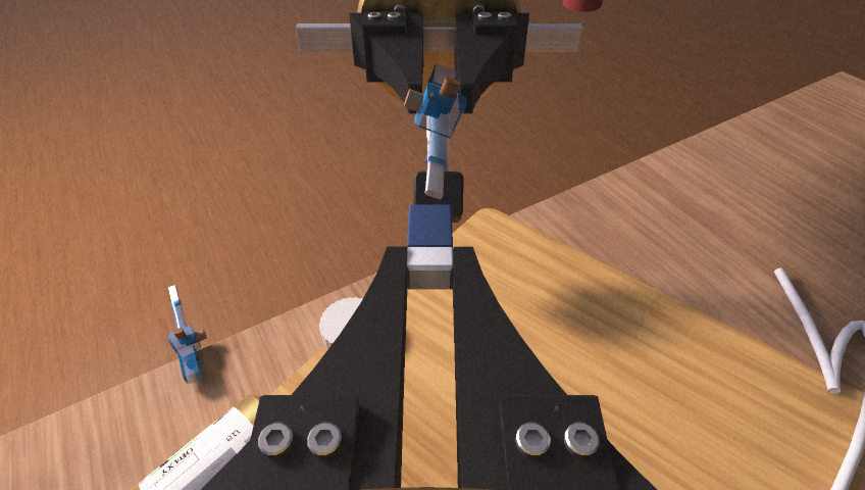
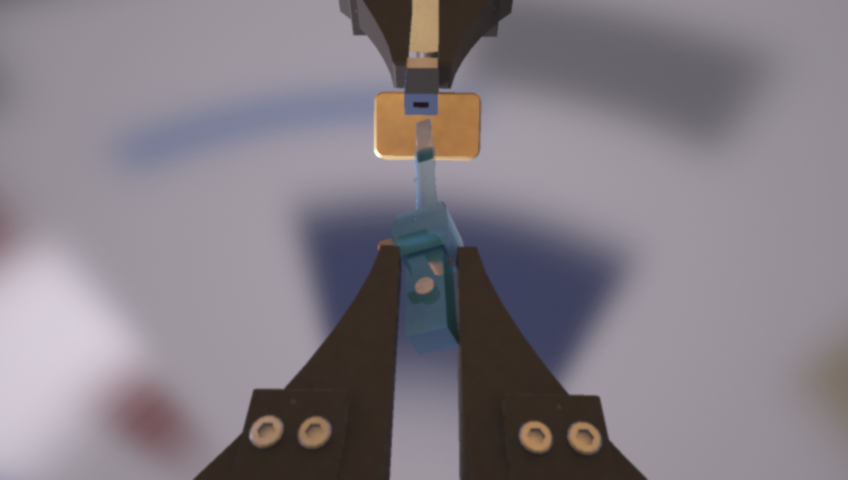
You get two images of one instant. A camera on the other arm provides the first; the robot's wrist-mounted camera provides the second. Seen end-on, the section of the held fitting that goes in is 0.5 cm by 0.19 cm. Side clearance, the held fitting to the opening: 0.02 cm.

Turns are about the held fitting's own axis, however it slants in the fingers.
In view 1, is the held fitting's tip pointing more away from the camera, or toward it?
Toward
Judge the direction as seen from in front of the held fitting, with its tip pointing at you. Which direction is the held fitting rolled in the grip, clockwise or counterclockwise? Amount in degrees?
21° clockwise
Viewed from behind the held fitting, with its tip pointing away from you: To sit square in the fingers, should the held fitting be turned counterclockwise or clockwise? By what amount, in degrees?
21° clockwise
